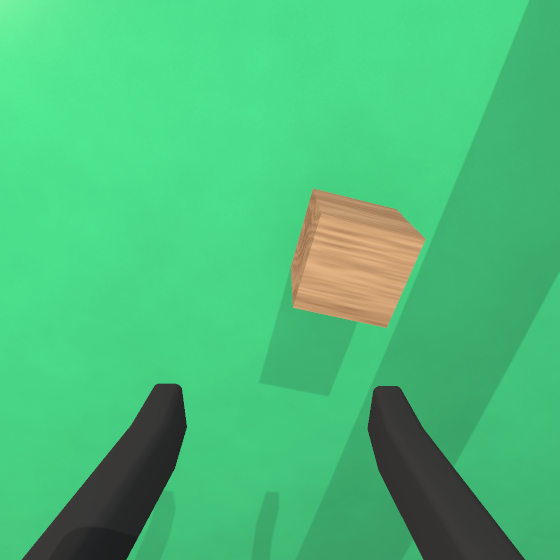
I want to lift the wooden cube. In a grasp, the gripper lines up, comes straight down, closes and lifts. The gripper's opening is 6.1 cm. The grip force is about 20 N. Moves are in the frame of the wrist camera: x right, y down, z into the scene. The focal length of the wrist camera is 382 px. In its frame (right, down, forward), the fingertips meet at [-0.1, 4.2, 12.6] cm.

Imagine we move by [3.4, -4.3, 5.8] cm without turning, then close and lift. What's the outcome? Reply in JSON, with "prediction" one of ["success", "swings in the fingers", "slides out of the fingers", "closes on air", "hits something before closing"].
{"prediction": "success"}
